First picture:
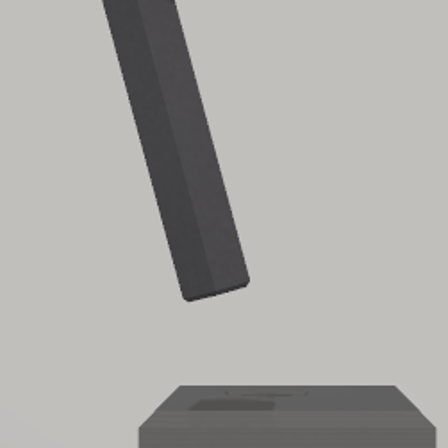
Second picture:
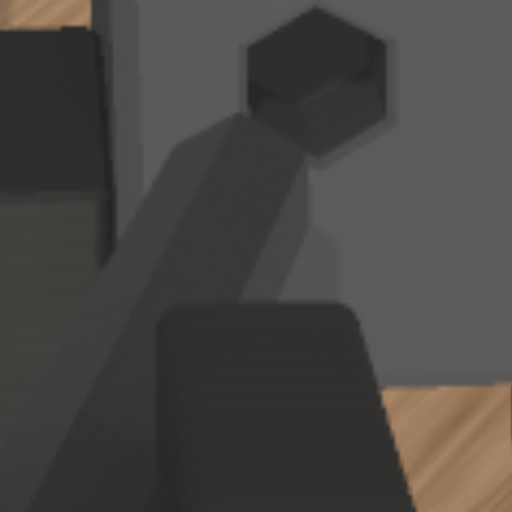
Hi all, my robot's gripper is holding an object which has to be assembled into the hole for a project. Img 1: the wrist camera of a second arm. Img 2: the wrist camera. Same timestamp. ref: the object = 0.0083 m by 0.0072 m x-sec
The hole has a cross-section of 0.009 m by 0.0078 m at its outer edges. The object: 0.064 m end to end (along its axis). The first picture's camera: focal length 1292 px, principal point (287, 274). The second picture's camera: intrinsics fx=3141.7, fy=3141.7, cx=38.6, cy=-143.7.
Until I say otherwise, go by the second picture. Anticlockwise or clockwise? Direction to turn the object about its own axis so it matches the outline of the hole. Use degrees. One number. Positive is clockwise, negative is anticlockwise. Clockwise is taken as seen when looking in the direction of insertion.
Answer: 1
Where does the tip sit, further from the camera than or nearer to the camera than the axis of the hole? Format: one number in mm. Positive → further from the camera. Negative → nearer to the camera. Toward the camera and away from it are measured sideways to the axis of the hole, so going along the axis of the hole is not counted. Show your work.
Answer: The second picture: tip at (243, 181), hole at (317, 85)
The first picture: tip at (218, 293), hole at (266, 392)
Let g be the gap along the axis, d the offset away from the second picture's camera, and s the offset to the right in the second picture
s ≈ -5.3 mm
In the second picture it looks 3.6 mm out along the axis: 0.32 g + 0.95 d + 0.04 s = 3.6
In the first picture it looks 10.3 mm out along the axis: 1.0 g - 0.09 d + 0.02 s = 10.3
Solving: g = 10.5 mm, d = 0.5 mm
Final answer: 0.5
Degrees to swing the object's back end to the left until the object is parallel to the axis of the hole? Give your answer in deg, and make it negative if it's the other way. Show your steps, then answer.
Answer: Tip at (243, 181)
30 mm back along its center line: (120, 429)
If it were straight, that would be at (298, 412)
The difference has a component of 176.5 px to the left
At about 22.74 px/mm, that's 176.5 / 22.74 = 7.8 mm
Its back end leans asin(7.8 / 30) = 15° that way, so its tip points to the right
Final answer: -15
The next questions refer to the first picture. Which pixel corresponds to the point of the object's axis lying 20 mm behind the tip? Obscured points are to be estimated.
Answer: (168, 109)
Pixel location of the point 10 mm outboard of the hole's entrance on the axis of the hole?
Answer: (266, 298)
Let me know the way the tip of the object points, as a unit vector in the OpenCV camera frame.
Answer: [0.26, 0.97, 0.03]
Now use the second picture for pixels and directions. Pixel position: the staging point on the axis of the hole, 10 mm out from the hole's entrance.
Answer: (337, 143)
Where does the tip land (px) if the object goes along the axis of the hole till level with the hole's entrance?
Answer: (228, 118)
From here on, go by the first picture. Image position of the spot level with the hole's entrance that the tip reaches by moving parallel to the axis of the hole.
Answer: (218, 394)
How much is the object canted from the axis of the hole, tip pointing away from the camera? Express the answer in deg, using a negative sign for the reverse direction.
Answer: 1
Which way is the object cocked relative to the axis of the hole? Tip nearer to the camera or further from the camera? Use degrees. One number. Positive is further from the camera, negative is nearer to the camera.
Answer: 1
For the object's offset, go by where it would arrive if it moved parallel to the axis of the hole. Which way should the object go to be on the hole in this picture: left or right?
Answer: right
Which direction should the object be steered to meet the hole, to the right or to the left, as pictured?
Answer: It should be steered to the right.
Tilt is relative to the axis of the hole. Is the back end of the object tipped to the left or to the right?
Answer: left
